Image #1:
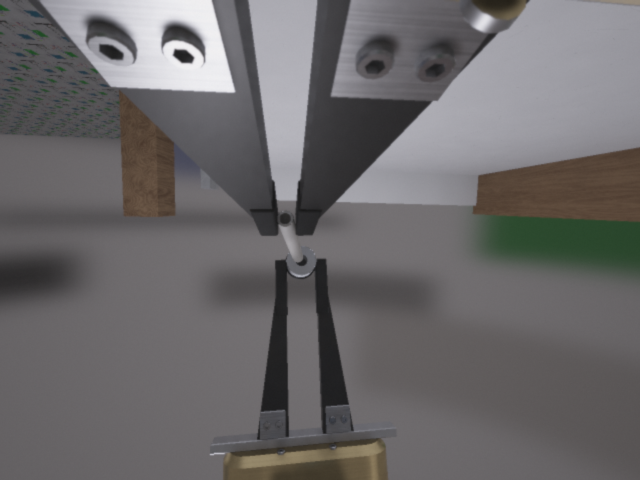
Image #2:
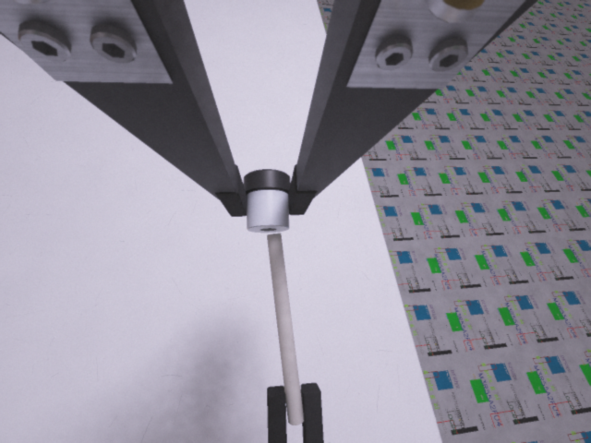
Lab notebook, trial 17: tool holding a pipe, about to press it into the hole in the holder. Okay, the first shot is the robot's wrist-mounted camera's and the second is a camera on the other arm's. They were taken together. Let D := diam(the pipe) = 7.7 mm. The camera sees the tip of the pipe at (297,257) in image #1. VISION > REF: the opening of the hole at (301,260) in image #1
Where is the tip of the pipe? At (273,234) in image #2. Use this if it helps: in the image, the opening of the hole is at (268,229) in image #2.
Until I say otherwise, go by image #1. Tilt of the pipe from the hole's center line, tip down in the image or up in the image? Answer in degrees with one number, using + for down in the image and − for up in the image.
3

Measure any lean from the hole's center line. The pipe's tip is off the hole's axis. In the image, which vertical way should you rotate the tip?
Up

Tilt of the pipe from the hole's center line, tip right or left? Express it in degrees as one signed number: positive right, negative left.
5

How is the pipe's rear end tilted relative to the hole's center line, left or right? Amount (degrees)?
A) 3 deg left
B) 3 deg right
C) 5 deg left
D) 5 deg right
C
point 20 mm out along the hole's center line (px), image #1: (302,256)
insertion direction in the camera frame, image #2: [-0.04, -0.98, 0.20]
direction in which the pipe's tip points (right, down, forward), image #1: [-0.01, 0.26, 0.97]
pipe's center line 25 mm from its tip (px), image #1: (295,249)
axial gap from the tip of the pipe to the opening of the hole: 2.2 mm
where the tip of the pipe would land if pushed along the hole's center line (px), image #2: (273,230)

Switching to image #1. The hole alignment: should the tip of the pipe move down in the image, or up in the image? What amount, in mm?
2.0 mm down

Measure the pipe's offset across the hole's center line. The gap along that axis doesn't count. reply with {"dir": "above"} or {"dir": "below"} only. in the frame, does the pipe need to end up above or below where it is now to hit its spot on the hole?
{"dir": "below"}
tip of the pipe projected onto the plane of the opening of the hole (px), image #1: (297,257)

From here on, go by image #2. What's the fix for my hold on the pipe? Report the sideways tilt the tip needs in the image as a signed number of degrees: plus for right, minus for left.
5°

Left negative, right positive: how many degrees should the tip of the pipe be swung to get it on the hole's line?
5°
